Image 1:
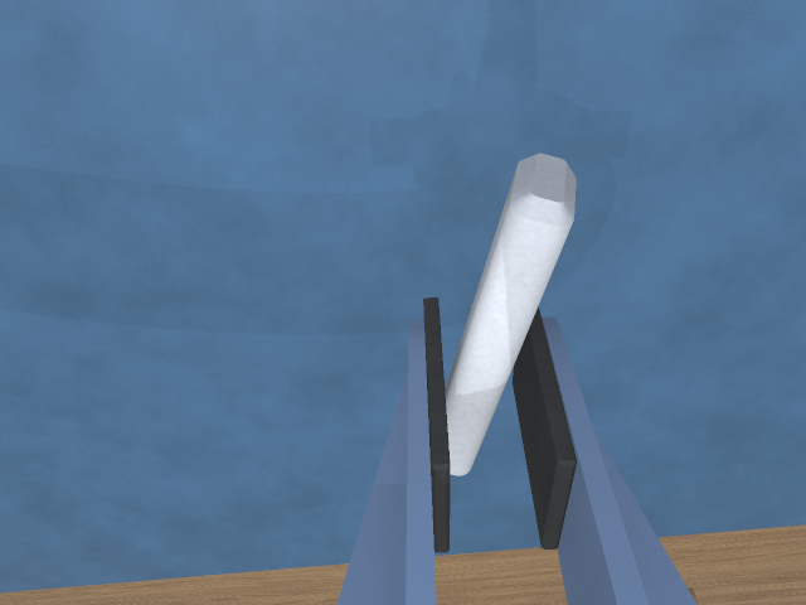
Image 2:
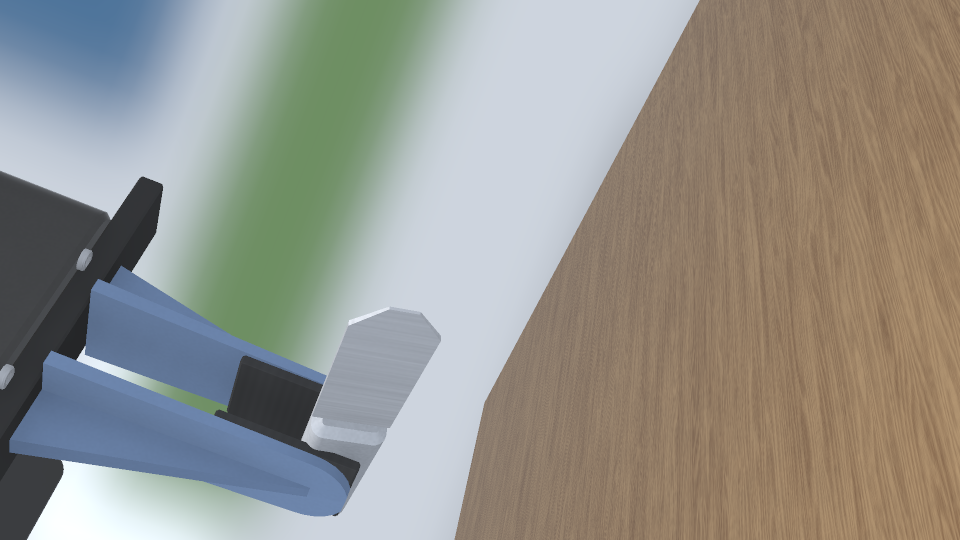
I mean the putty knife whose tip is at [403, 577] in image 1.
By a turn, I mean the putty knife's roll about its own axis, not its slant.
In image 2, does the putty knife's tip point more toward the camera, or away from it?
toward
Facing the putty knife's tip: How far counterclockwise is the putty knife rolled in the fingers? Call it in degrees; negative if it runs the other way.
+13
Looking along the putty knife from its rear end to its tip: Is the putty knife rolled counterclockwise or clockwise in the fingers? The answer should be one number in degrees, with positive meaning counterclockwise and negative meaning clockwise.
-13
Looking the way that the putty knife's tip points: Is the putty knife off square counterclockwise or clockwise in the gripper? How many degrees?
13° clockwise
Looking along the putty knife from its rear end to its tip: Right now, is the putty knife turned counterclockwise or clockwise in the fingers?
clockwise
